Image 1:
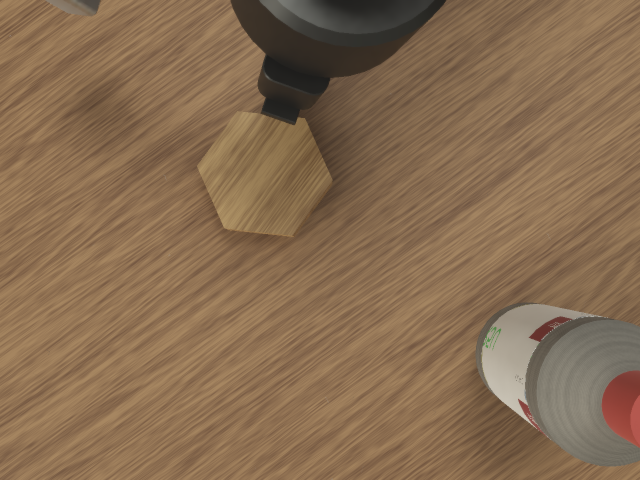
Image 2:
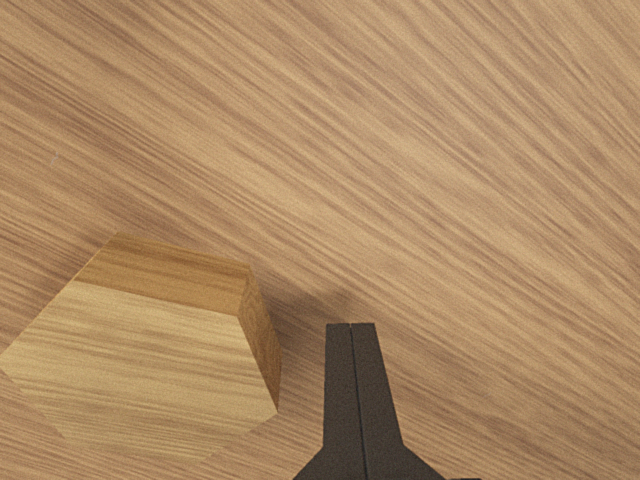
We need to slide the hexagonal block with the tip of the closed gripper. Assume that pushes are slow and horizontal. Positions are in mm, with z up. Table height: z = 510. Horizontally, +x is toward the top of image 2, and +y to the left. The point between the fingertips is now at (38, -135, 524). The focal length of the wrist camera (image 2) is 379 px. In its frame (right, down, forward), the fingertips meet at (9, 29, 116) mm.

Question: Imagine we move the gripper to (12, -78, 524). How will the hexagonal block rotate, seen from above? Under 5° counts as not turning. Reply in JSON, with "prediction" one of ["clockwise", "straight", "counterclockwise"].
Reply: {"prediction": "clockwise"}

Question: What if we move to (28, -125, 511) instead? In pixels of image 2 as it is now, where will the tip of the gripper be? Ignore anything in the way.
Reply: (316, 330)
